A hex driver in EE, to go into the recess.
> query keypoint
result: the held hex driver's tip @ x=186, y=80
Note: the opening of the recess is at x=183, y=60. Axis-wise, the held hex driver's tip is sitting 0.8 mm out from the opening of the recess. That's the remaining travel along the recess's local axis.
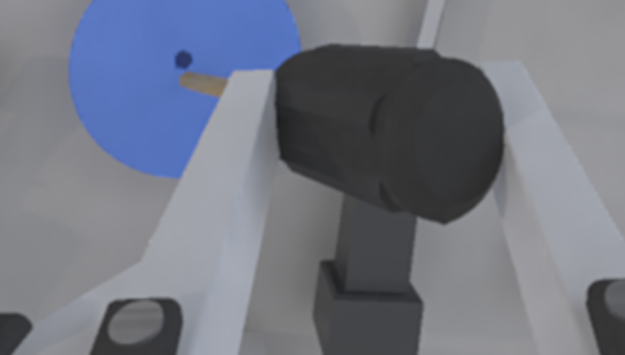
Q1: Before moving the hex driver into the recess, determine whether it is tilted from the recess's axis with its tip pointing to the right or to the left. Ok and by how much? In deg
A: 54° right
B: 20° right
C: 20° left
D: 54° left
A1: C

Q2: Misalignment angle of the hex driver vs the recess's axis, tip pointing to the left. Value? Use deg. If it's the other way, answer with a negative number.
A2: 20

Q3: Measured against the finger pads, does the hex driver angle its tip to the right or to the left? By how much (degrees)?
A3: Left, 33°

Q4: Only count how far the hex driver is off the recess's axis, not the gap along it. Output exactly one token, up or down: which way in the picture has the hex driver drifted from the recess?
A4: down

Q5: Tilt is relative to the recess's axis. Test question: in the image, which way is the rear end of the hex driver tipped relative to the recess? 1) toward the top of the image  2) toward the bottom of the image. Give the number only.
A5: 1
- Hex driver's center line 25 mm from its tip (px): x=219, y=87
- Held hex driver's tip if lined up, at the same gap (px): x=183, y=61
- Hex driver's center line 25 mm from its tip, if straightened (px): x=181, y=94
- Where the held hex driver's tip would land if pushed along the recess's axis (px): x=187, y=79
